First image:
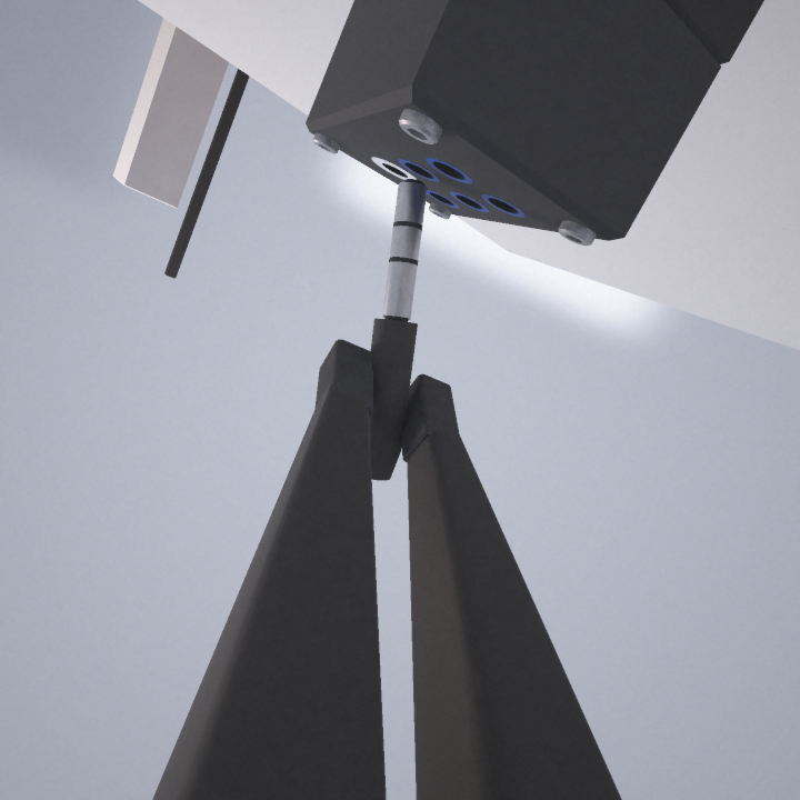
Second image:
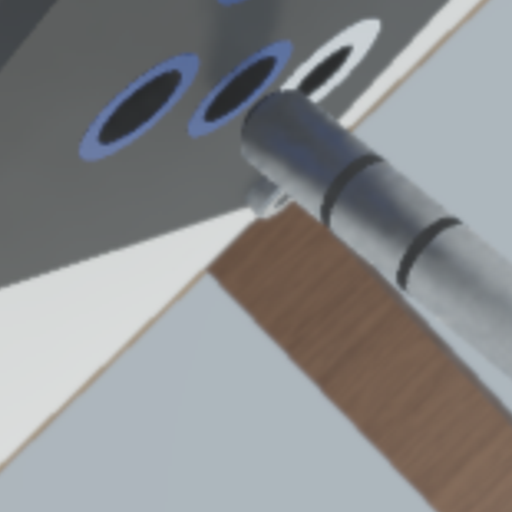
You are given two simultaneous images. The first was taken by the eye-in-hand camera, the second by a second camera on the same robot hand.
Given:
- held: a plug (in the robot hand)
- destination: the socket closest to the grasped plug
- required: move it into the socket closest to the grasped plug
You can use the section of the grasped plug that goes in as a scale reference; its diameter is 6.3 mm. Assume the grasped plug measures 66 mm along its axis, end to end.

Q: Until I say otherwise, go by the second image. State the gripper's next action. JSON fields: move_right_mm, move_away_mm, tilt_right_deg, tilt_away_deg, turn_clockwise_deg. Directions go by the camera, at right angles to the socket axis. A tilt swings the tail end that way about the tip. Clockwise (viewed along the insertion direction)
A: {"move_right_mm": 0.2, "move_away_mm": 0.0, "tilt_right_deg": -7, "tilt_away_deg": 19, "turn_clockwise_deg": 0}
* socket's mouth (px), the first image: [419, 170]
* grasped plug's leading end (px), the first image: [413, 182]
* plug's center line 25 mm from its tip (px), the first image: [398, 298]
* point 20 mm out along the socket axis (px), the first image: [379, 257]
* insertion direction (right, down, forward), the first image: [0.43, -0.87, -0.22]
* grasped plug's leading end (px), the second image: [265, 118]
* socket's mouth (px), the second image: [240, 88]
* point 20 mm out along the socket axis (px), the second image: [433, 295]
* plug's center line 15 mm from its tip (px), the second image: [414, 240]
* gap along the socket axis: 0.3 cm
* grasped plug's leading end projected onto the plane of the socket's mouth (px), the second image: [238, 90]
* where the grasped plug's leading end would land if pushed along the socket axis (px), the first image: [418, 170]
